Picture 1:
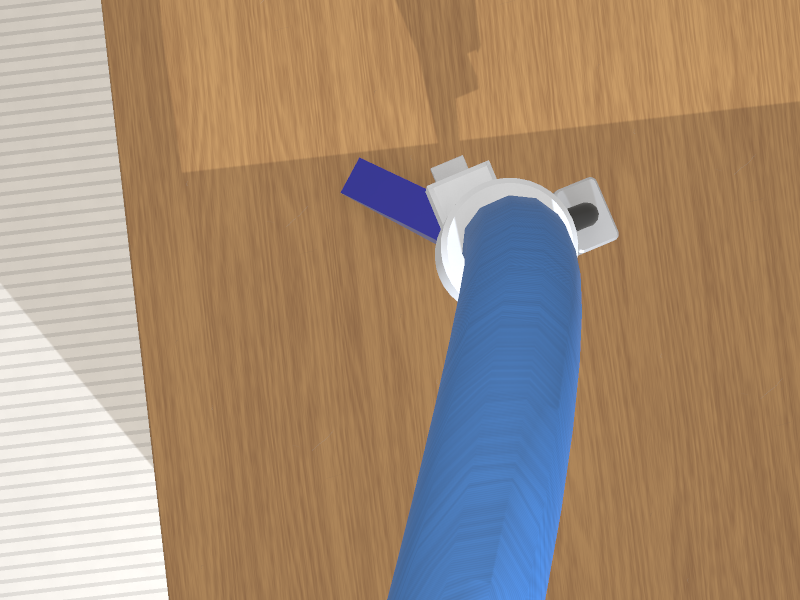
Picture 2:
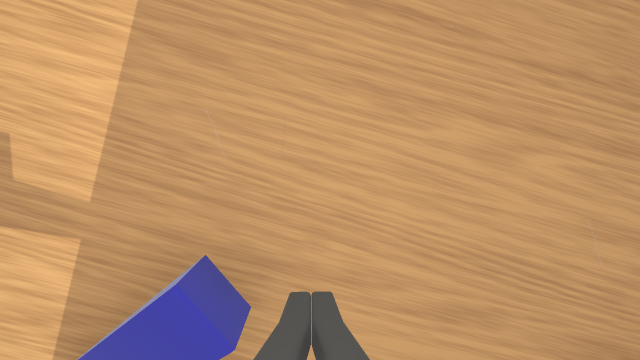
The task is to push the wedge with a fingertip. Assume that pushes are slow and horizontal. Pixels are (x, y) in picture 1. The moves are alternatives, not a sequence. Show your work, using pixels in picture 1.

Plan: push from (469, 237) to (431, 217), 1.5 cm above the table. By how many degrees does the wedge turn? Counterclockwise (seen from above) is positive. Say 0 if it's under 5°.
Center of mass: (411, 206)
The line of the push goes through the center of mass.
That leaves almost no lever to turn it.
Answer: 0

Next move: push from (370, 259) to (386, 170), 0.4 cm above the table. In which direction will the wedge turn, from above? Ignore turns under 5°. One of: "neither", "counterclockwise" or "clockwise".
Center of mass: (411, 206)
Looking along the push, its line passes 2.5 cm left of the center of mass.
Pushing on the left turns it clockwise.
Answer: clockwise

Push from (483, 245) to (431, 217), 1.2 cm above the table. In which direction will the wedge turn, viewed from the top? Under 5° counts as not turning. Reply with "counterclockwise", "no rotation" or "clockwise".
Center of mass: (411, 206)
The line of the push goes through the center of mass.
That leaves almost no lever to turn it.
Answer: no rotation
